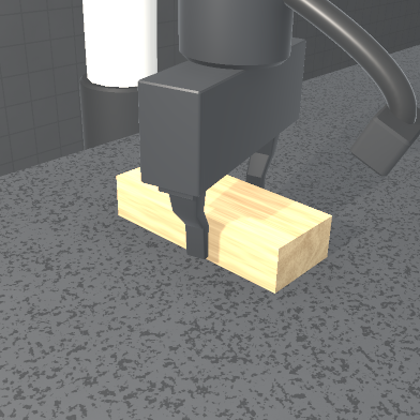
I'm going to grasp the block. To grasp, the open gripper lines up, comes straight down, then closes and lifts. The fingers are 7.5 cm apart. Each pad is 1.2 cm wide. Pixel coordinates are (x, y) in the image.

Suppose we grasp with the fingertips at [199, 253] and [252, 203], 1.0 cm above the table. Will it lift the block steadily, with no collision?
Yes.
